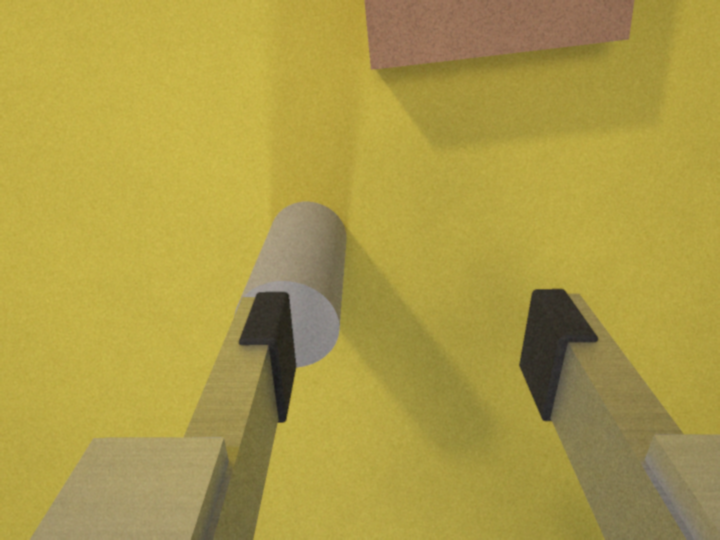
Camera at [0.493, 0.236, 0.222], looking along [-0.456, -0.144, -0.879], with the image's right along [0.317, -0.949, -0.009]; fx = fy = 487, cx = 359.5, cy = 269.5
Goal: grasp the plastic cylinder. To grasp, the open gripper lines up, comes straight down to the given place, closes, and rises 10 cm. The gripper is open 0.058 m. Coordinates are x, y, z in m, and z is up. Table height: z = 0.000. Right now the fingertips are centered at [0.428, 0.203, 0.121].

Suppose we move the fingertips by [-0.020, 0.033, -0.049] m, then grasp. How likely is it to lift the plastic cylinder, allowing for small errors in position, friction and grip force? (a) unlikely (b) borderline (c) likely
b

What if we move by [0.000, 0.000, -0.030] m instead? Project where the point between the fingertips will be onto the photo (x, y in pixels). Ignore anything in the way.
[400, 272]

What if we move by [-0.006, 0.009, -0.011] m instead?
[365, 315]

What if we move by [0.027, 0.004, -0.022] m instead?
[426, 197]

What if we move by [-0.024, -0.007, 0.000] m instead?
[402, 403]

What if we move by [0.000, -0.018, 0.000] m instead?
[475, 349]

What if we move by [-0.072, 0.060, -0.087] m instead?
[214, 305]

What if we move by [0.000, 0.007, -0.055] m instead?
[378, 232]

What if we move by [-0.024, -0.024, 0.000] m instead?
[457, 418]
